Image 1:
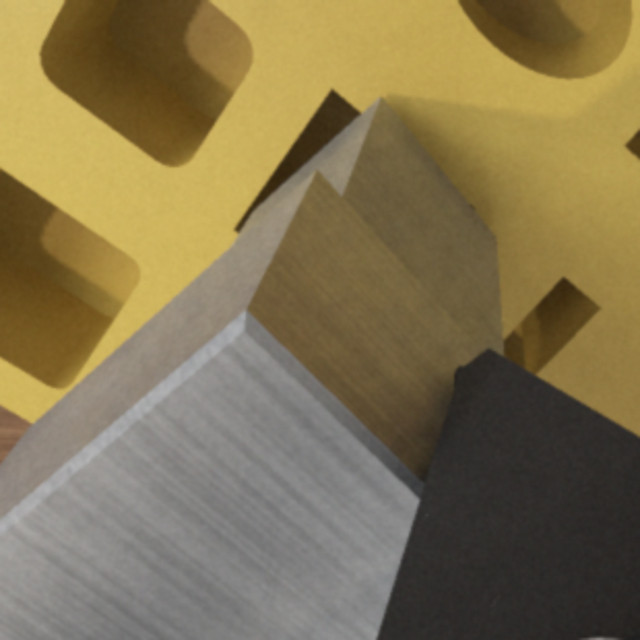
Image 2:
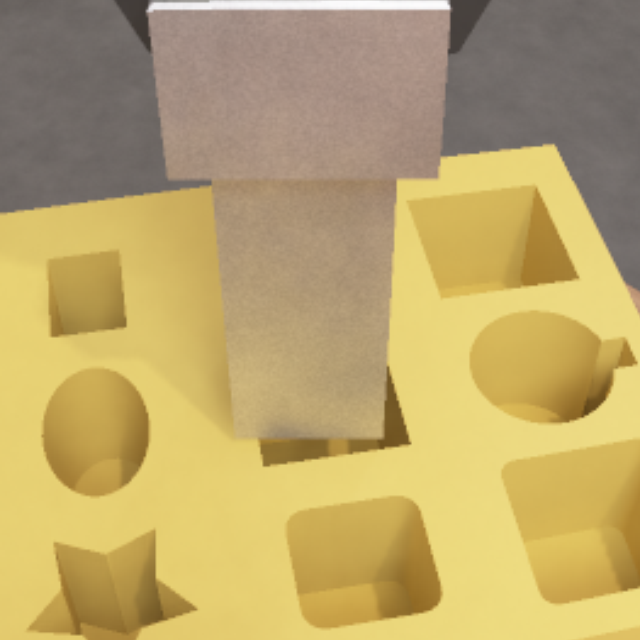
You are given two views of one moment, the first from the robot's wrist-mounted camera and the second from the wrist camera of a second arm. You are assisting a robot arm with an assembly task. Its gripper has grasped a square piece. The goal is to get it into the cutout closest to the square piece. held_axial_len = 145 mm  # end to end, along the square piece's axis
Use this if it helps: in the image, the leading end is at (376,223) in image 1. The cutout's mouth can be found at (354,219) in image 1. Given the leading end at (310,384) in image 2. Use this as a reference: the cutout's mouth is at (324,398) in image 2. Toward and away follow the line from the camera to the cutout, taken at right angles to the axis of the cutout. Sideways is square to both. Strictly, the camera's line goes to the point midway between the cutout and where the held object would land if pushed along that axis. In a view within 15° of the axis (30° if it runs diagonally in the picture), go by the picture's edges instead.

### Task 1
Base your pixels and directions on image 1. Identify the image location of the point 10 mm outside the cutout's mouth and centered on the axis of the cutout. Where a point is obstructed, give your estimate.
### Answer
(349,233)

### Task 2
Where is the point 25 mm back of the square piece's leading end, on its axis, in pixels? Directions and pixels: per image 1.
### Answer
(366,261)

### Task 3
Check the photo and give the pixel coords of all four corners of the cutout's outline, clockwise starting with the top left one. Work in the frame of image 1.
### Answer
(331,88), (476,209), (373,331), (233,229)

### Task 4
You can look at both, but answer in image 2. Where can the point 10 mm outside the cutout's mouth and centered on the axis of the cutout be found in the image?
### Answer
(324,375)

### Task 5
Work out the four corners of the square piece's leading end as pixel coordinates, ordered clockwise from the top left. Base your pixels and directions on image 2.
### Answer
(246,333), (375,334), (378,438), (239,437)

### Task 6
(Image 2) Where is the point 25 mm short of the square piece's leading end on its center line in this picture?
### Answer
(309,325)

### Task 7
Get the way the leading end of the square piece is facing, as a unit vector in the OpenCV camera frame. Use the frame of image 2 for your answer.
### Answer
[0.05, 0.70, 0.71]

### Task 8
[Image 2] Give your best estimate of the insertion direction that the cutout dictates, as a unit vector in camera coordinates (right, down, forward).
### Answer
[0.04, 0.70, 0.71]

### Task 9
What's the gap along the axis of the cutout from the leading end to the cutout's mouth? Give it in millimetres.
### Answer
1.7 mm

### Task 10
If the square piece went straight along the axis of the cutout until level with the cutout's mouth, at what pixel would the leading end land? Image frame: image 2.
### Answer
(310,387)

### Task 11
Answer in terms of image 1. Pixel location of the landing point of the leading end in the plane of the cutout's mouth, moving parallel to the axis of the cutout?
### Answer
(377,220)

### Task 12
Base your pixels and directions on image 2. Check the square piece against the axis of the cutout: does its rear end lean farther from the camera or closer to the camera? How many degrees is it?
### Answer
0 deg

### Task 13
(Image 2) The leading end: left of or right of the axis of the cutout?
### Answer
Left

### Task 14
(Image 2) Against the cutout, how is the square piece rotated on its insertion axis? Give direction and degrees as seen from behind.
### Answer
Clockwise 11°

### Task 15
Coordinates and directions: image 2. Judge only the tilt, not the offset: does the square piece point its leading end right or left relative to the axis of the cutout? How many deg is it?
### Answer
0 deg

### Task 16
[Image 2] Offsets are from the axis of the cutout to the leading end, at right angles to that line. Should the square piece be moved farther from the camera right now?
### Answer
No

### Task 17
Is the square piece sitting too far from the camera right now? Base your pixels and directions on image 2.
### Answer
Yes
